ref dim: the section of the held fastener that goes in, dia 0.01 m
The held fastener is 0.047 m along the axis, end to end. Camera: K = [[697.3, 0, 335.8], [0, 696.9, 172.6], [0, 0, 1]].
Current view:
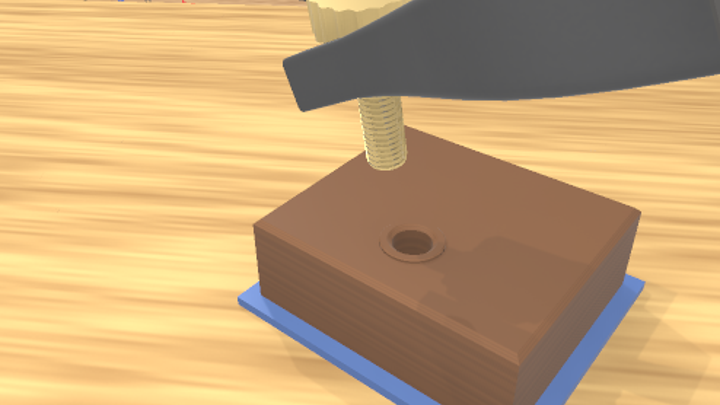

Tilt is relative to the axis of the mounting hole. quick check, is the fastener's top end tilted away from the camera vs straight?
no
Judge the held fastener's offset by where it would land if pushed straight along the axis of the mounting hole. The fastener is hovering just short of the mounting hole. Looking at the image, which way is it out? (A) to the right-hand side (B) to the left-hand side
B
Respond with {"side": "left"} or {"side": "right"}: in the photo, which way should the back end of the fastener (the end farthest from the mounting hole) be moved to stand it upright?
{"side": "right"}
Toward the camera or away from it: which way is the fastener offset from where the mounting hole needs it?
Toward
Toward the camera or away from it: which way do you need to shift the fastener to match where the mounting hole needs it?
Away
